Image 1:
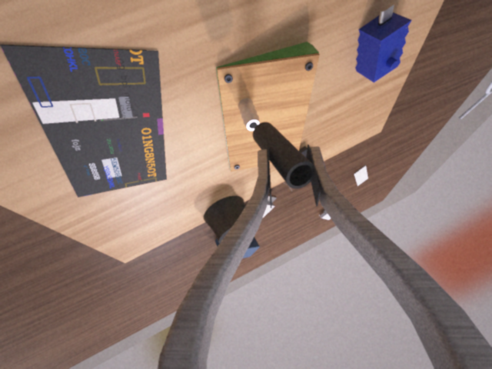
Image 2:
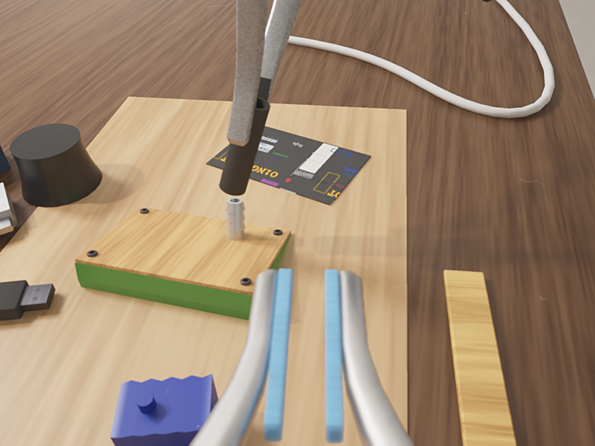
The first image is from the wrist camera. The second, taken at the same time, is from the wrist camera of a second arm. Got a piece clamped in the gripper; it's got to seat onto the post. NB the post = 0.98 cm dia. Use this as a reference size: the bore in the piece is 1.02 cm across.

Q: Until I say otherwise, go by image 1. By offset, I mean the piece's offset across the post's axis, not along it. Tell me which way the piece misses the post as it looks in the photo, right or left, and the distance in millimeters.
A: Right, 3.8 millimeters
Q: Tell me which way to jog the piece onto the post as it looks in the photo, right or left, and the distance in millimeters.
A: Left, 3.8 millimeters
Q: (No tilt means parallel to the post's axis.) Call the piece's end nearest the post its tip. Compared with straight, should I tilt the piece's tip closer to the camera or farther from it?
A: Closer to the camera.
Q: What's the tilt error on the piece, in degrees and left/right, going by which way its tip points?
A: 9° left
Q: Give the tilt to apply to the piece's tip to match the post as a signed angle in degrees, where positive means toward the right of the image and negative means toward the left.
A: +9°
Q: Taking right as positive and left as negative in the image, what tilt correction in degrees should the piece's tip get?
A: 9°
